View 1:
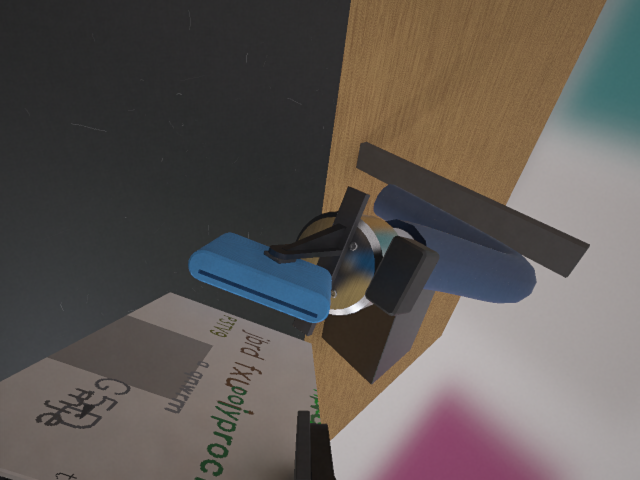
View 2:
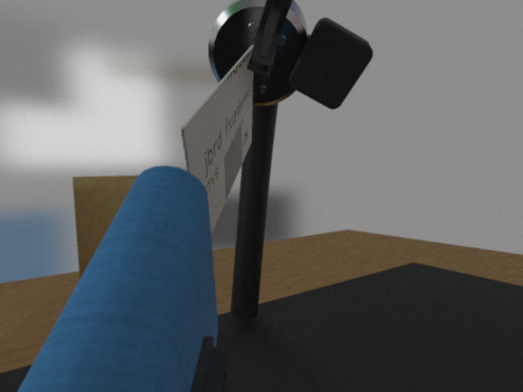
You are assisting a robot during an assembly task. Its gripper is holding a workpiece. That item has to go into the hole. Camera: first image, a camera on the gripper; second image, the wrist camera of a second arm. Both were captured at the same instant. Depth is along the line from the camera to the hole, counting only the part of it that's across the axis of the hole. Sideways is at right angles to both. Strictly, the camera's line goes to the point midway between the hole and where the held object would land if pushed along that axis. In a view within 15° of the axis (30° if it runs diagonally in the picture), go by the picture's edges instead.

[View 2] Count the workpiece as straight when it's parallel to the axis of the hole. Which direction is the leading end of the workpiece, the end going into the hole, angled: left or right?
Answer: left

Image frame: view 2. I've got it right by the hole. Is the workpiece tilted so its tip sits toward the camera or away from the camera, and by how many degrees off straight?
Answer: Tip away from the camera, 5.8°

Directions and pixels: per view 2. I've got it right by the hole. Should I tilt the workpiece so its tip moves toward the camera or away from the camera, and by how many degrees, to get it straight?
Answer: Tip toward the camera, 5.8°
